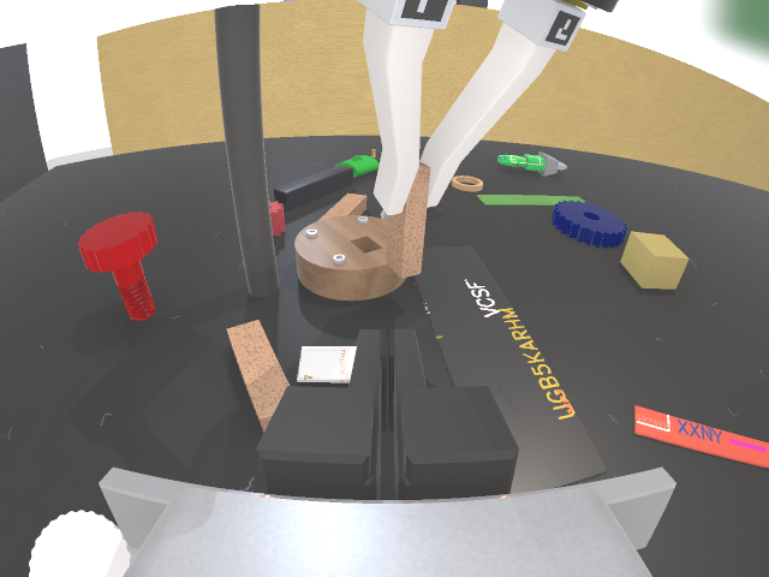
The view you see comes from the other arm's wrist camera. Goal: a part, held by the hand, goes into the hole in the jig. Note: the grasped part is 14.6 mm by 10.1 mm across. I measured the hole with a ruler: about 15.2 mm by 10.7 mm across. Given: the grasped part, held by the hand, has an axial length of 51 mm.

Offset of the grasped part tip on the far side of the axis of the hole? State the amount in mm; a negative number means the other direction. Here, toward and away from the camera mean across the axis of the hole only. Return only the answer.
-23.1
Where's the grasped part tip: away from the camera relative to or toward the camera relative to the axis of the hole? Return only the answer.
Toward
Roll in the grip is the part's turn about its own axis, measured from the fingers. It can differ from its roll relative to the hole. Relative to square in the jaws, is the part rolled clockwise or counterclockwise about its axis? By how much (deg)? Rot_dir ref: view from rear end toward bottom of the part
Clockwise, 4°
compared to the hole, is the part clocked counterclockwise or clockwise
clockwise
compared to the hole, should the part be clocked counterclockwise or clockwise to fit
counterclockwise
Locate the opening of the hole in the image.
(366, 244)
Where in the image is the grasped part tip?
(403, 269)
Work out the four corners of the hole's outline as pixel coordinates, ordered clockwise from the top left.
(349, 240), (367, 236), (382, 248), (364, 253)
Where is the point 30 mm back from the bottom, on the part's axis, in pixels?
(407, 209)
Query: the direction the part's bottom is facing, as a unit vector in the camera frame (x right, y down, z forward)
[-0.04, 0.82, 0.57]
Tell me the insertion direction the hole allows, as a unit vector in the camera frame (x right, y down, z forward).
[-0.03, 0.82, 0.57]
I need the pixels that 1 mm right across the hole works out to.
1.9
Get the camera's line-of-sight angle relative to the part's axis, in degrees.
58°
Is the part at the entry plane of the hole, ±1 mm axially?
Yes
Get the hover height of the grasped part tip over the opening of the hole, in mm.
0.4 mm
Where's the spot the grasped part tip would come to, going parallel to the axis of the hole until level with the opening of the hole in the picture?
(403, 269)
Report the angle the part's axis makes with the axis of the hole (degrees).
0°
